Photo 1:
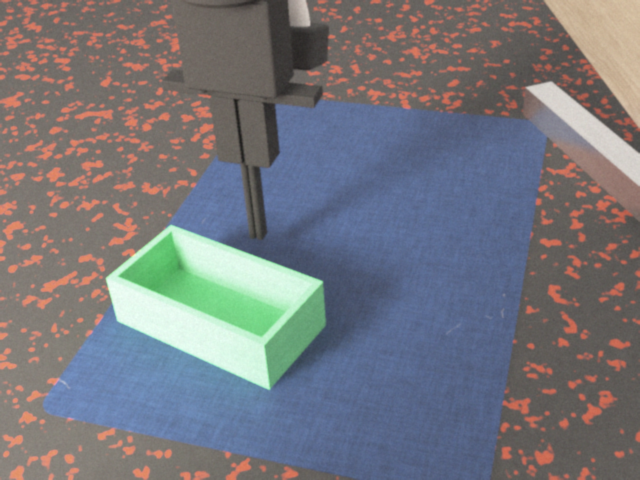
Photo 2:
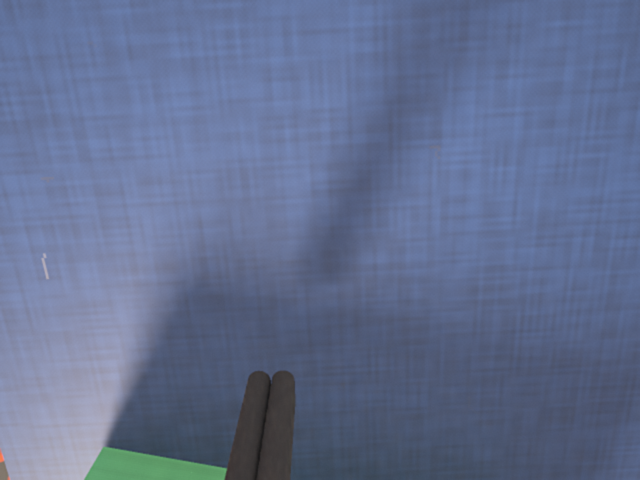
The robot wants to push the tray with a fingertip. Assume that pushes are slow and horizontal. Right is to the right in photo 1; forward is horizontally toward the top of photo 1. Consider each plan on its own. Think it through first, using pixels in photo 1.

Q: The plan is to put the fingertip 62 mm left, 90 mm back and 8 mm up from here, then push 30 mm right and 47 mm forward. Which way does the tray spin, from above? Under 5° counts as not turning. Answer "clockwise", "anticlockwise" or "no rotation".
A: Center of mass: (217, 306)
Path: (128, 335) to (196, 273)
Looking along the push, its line passes 20 mm left of the center of mass.
Pushing on the left turns it clockwise.
Answer: clockwise

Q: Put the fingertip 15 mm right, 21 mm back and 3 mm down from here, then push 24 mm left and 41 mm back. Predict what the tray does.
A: Center of mass: (217, 306)
Path: (283, 261) to (236, 310)
Looking along the push, its line passes 9 mm left of the center of mass.
Pushing on the left turns it clockwise.
Answer: It slides, and turns clockwise by about 15° (seen from above).
